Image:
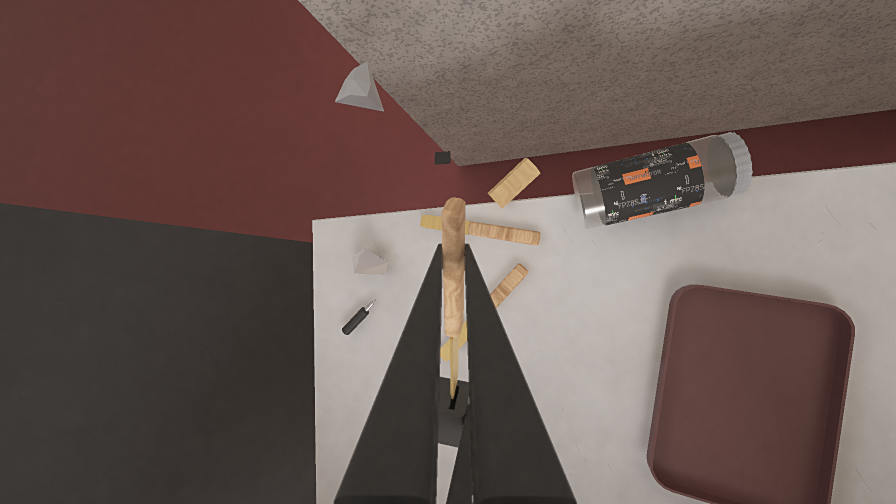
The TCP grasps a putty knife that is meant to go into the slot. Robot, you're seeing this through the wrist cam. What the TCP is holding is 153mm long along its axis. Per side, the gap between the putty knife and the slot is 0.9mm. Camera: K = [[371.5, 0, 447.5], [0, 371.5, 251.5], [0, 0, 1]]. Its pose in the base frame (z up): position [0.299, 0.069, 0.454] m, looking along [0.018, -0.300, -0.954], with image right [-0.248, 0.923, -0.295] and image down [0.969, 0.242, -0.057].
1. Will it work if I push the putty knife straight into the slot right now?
Yes. It's lined up and straight, so push it straight in.
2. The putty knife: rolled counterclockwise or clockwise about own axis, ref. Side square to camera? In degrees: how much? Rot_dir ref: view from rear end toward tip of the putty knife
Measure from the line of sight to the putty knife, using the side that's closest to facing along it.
Clockwise, 12°
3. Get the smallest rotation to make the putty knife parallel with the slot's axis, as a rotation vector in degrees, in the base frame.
[0, 0, 0]
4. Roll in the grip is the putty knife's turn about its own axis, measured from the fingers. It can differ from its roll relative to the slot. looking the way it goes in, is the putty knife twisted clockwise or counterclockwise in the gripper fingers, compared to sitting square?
clockwise
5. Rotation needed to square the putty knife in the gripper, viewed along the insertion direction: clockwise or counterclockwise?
Counterclockwise
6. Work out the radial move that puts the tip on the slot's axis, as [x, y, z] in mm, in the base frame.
[0.4, 0.0, 0.5]
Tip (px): [454, 389]
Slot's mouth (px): [454, 396]
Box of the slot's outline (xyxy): [449, 385, 459, 409]
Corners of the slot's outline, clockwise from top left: [454, 385], [459, 385], [454, 409], [449, 408]
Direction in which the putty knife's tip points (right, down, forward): [0.01, 0.80, 0.61]
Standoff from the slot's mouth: 8 mm
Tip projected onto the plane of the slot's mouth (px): [454, 396]
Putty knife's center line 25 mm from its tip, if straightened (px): [454, 368]
